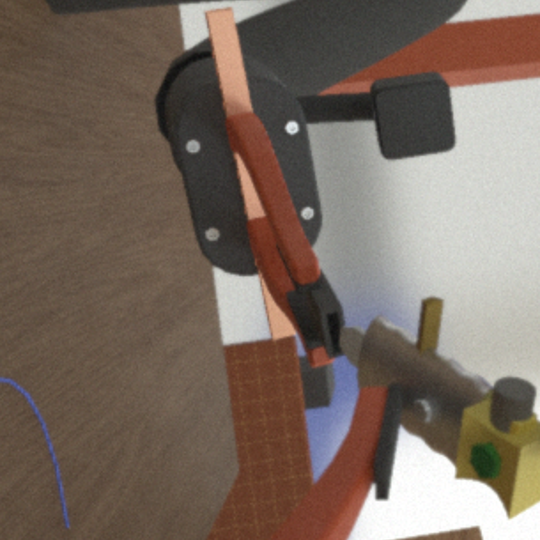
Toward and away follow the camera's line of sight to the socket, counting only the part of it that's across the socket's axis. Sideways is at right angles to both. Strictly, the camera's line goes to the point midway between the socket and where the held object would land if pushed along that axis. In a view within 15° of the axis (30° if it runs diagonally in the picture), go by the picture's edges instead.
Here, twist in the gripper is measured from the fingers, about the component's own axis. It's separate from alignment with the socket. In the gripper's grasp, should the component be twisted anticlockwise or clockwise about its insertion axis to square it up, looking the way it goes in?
Anticlockwise
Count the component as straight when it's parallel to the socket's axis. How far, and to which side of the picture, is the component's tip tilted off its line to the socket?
20.0° to the left
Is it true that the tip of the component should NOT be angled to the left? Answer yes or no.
yes
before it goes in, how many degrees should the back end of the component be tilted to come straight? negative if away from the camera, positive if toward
+15.3°
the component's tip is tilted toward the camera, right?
yes
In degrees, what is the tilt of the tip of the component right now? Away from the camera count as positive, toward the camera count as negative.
-15.3°
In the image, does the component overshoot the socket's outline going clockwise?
Yes.
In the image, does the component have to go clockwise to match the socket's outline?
No.
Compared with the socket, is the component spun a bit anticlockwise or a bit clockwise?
clockwise
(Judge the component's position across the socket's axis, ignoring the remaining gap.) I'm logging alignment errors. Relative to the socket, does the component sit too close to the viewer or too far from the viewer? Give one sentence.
It sits too close to the viewer.
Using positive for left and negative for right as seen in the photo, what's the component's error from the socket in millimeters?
-1 mm
